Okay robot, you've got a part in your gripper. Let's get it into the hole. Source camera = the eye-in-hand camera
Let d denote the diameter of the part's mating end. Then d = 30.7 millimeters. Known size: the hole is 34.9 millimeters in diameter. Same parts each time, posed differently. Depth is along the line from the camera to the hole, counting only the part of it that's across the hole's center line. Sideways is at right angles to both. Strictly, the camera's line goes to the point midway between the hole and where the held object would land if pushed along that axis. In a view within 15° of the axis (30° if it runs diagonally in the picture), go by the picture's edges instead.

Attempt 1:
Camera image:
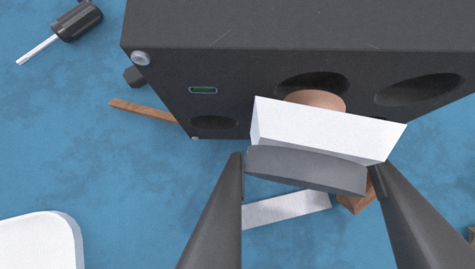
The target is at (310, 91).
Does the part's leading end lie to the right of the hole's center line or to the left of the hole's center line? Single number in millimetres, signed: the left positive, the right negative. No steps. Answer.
-1.0
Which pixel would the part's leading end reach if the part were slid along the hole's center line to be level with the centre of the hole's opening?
(312, 94)

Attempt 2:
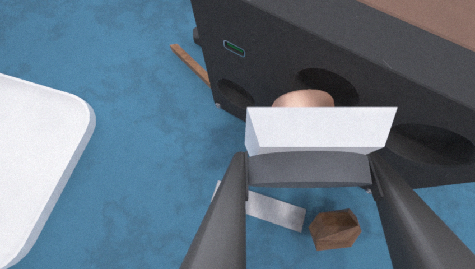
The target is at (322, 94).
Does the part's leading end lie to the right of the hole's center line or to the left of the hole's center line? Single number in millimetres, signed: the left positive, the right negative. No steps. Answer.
+7.1
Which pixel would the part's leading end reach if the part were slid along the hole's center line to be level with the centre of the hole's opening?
(309, 90)

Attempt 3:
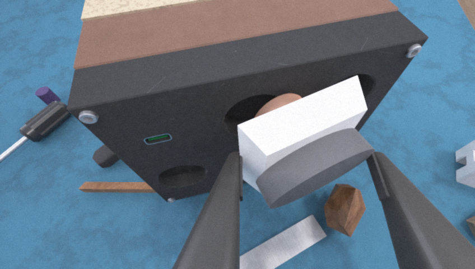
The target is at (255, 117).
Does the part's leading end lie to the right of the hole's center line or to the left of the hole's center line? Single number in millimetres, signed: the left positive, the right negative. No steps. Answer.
-11.6
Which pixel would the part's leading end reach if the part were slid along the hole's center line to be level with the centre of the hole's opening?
(274, 109)

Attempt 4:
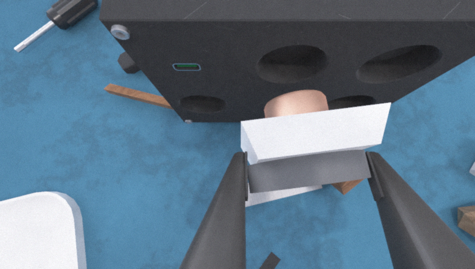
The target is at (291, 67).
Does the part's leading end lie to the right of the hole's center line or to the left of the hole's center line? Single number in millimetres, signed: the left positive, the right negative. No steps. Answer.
-0.2
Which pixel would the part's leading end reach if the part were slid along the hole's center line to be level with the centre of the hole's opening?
(291, 70)

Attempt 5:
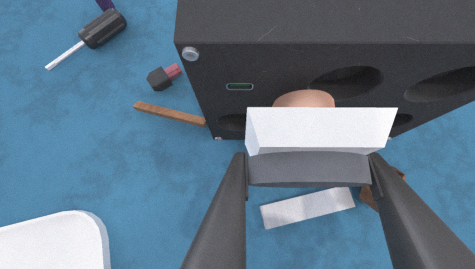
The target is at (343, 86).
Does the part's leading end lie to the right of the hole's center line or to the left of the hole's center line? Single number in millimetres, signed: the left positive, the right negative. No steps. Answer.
+20.7
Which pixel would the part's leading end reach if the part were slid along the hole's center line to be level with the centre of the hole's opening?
(300, 88)

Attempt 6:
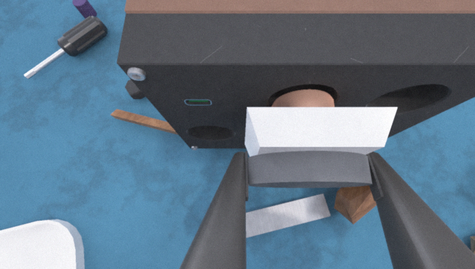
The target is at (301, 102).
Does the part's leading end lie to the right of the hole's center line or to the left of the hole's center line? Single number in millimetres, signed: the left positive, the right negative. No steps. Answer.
0.0
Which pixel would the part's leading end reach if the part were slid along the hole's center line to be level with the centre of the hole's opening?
(301, 102)

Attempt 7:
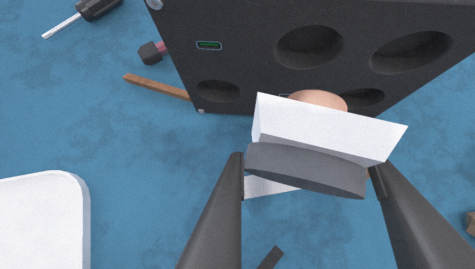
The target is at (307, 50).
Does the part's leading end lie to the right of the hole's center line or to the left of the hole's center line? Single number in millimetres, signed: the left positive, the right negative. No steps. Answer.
-3.1
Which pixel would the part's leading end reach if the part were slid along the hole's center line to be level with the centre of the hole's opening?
(313, 54)

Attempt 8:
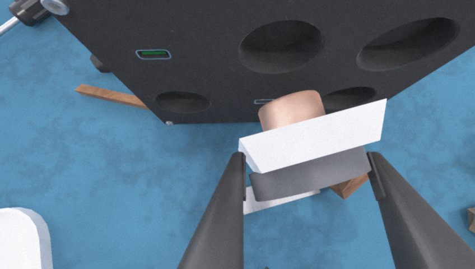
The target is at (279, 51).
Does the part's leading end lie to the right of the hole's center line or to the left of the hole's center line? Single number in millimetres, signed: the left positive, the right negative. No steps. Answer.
-1.2
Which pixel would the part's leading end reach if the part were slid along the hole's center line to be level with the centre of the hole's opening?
(284, 75)
